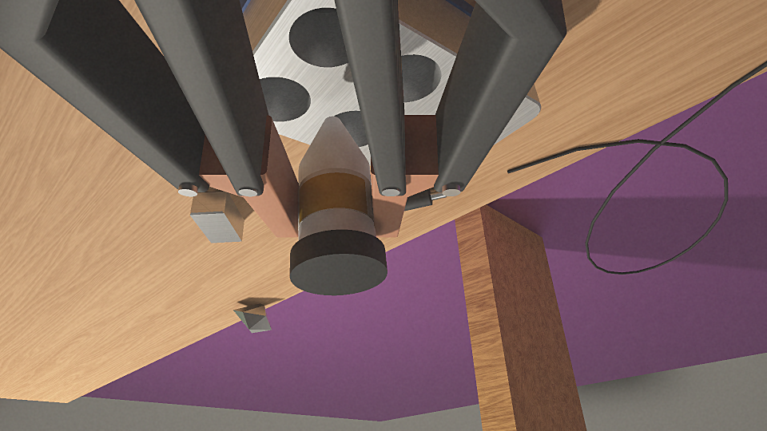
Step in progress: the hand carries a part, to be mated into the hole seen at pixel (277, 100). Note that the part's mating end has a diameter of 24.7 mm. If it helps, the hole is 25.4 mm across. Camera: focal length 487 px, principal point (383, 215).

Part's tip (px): (332, 122)
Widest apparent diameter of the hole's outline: 68 px
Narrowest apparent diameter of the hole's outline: 44 px
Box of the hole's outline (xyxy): [242, 77, 310, 121]
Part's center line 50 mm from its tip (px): (337, 238)
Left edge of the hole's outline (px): (243, 100)
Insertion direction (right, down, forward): [-0.10, -0.88, 0.46]
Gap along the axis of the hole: 11.8 mm
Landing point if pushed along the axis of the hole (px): (330, 97)
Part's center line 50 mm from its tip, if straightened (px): (340, 243)
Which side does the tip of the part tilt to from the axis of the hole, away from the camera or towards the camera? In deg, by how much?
Away, 4.3°
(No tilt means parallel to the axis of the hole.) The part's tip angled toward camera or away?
away
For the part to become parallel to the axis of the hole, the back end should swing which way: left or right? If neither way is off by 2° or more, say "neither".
neither
